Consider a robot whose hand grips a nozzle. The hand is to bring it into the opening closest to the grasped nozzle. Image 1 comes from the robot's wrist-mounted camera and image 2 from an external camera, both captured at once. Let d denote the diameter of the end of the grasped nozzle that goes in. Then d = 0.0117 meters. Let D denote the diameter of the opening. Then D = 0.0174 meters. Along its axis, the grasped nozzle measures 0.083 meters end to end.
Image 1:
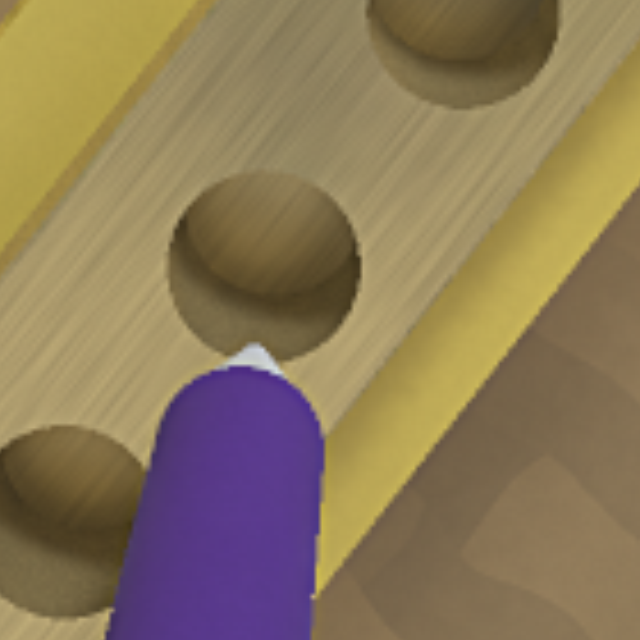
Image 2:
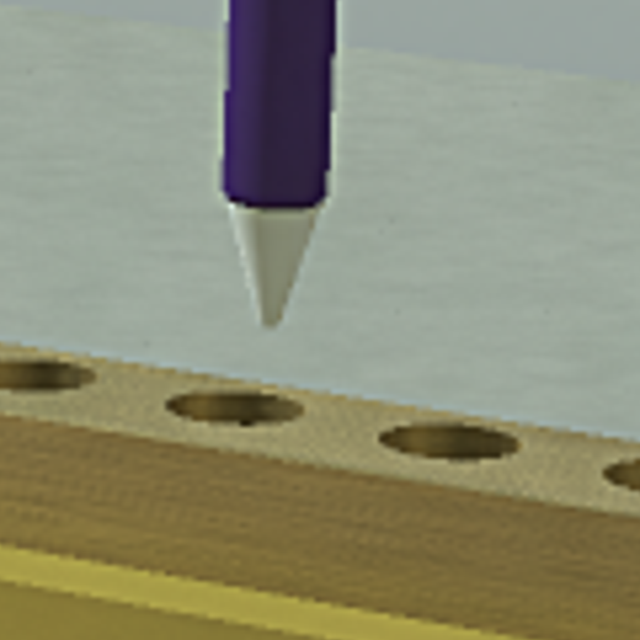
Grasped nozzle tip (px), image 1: x=254, y=358
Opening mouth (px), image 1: x=263, y=267
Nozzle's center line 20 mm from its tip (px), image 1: x=236, y=472
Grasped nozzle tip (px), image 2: x=269, y=326
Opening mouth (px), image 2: x=235, y=407
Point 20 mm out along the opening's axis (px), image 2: x=241, y=248
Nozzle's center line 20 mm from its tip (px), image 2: x=275, y=165
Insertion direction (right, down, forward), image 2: [-0.04, 0.96, 0.29]
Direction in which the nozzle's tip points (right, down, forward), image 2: [-0.04, 0.96, 0.29]
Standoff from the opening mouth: 0.010 m
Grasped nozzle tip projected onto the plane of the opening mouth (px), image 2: x=265, y=407
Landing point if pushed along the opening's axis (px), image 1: x=262, y=309
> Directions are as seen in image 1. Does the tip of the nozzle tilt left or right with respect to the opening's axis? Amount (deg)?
0°
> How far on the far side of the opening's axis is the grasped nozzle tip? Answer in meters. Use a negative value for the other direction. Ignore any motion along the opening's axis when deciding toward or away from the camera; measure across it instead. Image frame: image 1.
0.004
